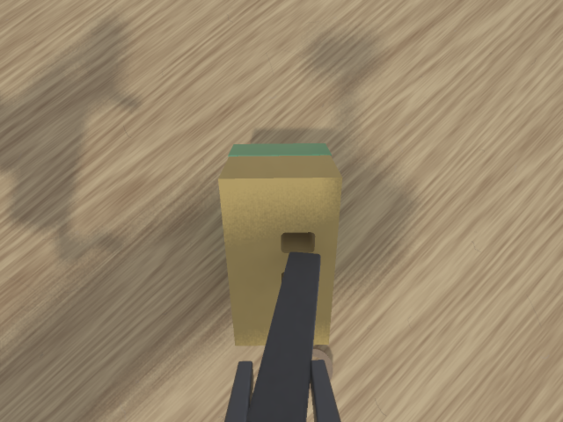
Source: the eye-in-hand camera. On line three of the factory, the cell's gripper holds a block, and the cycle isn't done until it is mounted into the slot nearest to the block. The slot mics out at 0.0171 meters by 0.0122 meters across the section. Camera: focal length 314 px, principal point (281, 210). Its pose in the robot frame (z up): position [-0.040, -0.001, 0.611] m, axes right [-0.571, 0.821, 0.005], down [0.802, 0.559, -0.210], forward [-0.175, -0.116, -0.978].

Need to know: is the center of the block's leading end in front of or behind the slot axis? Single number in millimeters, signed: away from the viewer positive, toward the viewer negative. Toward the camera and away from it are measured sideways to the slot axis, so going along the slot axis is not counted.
7.0

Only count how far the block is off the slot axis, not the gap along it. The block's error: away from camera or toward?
Away from the camera.

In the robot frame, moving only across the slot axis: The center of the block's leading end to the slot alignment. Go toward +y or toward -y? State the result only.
-y

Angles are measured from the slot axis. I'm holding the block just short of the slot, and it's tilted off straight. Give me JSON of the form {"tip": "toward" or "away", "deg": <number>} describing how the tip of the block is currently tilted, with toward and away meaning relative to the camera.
{"tip": "away", "deg": 1.6}

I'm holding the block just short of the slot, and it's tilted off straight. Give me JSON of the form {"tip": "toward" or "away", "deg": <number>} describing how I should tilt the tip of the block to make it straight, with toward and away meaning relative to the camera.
{"tip": "toward", "deg": 1.6}

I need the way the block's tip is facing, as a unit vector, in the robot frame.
[-0.59, -0.21, -0.78]

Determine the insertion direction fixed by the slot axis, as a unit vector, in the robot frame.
[-0.50, -0.36, -0.79]

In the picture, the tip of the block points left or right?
right

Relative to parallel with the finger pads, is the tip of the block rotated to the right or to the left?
Right

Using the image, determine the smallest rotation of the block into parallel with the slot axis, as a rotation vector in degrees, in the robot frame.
[-7, -4, 6]

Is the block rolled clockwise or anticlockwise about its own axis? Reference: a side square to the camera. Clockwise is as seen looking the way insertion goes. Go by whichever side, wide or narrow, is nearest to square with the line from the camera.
Anticlockwise

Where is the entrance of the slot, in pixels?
(297, 242)

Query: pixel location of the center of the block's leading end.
(304, 261)

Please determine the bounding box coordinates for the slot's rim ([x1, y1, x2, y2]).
[280, 232, 315, 253]

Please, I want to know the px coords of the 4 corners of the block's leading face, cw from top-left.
(288, 251), (321, 253), (320, 272), (288, 269)

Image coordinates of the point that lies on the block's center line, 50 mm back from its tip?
(290, 342)

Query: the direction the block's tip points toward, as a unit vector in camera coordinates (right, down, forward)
[0.16, -0.43, 0.89]

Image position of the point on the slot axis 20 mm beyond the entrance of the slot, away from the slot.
(300, 266)

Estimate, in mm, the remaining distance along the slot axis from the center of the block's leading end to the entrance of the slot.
6.8 mm

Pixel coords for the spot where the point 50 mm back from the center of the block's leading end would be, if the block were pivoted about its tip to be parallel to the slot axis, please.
(315, 345)

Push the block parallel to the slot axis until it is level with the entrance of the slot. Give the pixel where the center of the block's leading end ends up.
(303, 253)
